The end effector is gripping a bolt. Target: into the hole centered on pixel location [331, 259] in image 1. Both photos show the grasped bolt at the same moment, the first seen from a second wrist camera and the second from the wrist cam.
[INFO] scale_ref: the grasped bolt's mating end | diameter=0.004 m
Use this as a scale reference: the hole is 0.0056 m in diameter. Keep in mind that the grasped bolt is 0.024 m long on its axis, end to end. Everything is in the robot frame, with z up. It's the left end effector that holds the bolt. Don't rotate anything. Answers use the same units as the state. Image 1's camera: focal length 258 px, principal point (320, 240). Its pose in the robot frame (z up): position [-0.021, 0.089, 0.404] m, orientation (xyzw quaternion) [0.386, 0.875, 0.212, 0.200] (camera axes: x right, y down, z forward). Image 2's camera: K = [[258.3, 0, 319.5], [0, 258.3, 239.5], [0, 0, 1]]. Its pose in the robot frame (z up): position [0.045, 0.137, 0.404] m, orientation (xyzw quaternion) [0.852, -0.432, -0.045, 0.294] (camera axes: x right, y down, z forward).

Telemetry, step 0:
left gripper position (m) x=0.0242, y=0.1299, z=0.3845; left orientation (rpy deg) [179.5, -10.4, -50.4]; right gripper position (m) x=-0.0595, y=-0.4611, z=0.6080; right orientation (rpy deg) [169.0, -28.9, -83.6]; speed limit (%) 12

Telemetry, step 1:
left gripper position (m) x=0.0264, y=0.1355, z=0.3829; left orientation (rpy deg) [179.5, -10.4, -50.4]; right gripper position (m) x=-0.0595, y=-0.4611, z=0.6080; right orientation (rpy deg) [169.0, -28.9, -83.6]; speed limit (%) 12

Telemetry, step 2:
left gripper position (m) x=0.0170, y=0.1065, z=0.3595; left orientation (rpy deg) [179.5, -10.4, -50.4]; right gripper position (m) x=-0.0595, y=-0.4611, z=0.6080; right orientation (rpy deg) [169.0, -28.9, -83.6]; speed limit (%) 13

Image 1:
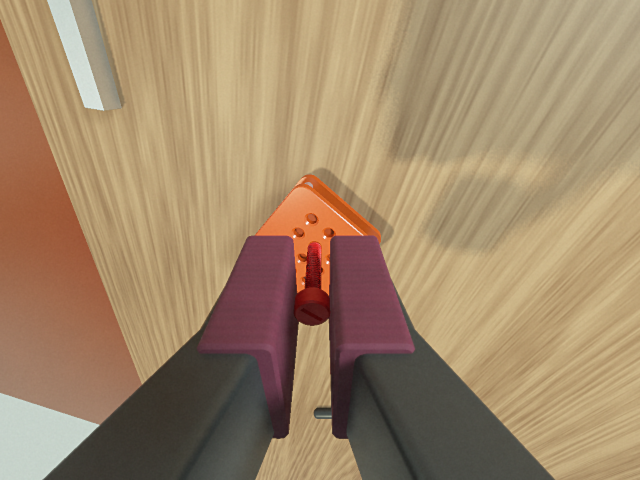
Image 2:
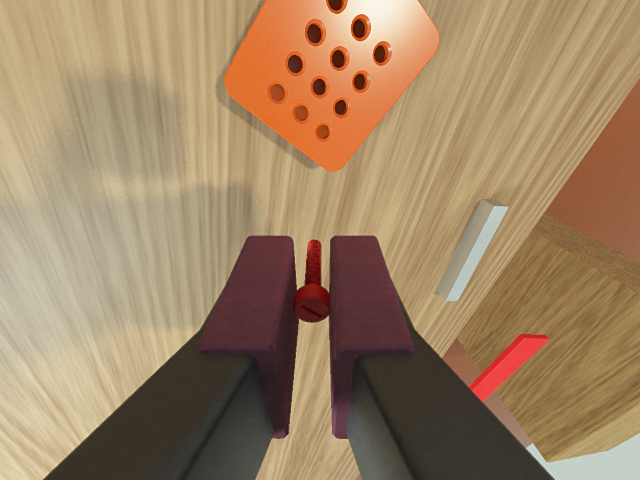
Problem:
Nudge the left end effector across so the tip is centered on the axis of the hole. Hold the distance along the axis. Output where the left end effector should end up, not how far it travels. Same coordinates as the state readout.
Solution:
x=0.0516, y=0.1319, z=0.3595

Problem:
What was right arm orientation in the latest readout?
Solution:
[169.0, -28.9, -83.6]

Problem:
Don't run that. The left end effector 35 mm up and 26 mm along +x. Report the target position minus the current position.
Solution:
x=0.0260, y=0.0000, z=0.0350
